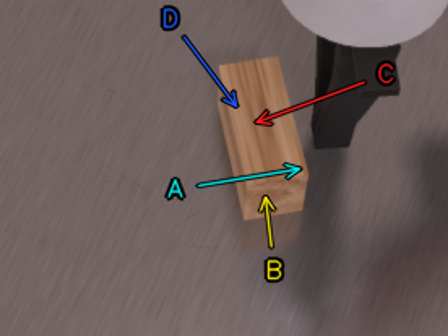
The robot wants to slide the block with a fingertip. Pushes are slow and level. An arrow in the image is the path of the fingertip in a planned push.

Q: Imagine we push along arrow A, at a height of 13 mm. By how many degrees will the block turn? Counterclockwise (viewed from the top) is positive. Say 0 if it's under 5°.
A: 55
